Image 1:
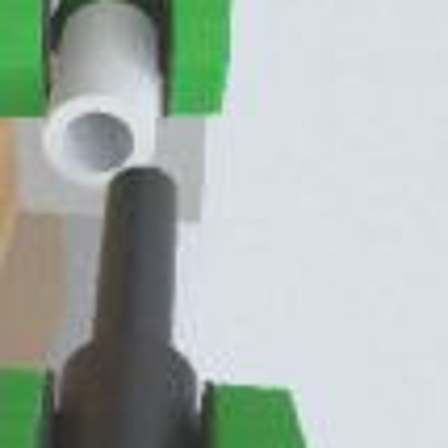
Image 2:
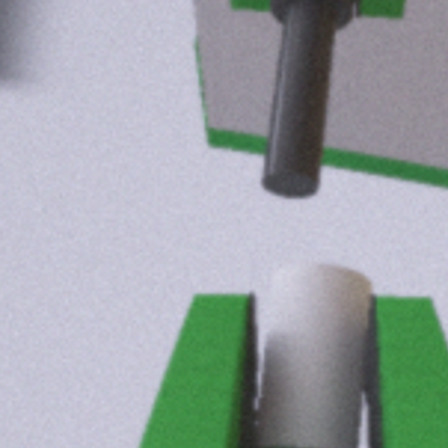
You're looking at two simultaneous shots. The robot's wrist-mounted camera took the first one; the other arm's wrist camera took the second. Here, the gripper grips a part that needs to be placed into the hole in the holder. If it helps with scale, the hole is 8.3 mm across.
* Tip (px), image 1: [142, 194]
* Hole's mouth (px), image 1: [98, 142]
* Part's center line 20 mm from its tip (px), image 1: [133, 320]
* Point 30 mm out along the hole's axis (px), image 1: [77, 320]
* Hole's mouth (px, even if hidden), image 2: [323, 282]
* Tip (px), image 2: [290, 186]
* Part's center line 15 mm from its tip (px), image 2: [302, 89]
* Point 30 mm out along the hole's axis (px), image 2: [342, 84]
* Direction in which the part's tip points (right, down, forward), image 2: [-0.10, 0.95, -0.28]
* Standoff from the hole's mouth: 12.2 mm
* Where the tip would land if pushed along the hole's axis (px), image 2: [279, 273]
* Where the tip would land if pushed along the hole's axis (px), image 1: [146, 129]
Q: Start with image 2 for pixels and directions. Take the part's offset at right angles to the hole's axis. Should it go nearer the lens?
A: No
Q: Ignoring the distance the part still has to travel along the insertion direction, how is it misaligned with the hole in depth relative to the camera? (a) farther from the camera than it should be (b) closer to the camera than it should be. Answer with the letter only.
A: b
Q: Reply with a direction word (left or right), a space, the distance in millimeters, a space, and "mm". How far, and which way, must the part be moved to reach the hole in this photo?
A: right 5.5 mm
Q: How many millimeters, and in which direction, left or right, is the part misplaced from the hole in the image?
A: 5.5 mm, left
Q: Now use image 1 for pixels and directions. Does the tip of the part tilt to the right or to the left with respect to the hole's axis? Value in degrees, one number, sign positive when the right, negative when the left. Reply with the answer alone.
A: 0
